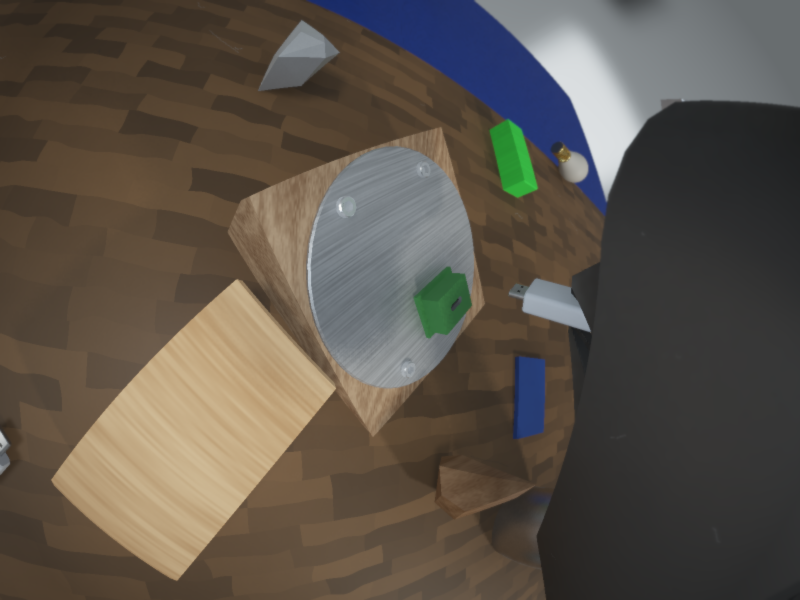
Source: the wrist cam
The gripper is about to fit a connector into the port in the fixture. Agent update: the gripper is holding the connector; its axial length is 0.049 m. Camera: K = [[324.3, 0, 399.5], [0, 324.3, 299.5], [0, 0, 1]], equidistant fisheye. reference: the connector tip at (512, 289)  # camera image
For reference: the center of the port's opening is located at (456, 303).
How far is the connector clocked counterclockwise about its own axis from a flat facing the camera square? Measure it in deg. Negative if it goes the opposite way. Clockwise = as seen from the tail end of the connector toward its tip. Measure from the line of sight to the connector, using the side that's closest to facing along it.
31
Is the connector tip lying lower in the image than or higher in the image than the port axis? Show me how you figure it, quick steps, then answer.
Tip at (512, 289), port at (456, 303)
Gap along the axis ≈ 23.4 mm
Pushed straight in, it lands at (460, 285)
Its miss has a component of 18.8 px up in the image
Scale that way ≈ 2.42 px/mm
Offset = 18.8 / 2.42 = 7.8 mm
Answer: Higher
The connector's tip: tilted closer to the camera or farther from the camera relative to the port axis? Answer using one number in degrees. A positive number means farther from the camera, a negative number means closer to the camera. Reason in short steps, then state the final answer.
If it were straight, the connector would be seen about 68° from end-on
It's seen about 74° from end-on
Its tail end leans 74 - 68 = 6° farther from the camera, so its tip points closer to the camera
Answer: -6
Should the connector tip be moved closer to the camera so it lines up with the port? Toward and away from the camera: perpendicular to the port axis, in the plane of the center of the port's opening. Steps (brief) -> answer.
Tip at (512, 289), port at (456, 303)
Gap along the axis ≈ 23.4 mm
Pushed straight in, it lands at (460, 285)
Its miss has a component of 1.8 px farther from the camera
Scale that way ≈ 1.25 px/mm
Offset = 1.8 / 1.25 = 1.4 mm
Answer: Yes
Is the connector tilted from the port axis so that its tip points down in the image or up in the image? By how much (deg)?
9° up
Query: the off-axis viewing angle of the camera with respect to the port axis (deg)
59
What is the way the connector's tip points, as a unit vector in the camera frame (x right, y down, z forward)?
[-0.78, -0.26, 0.57]
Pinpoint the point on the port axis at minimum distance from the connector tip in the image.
(508, 310)
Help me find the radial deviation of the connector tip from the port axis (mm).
7.9
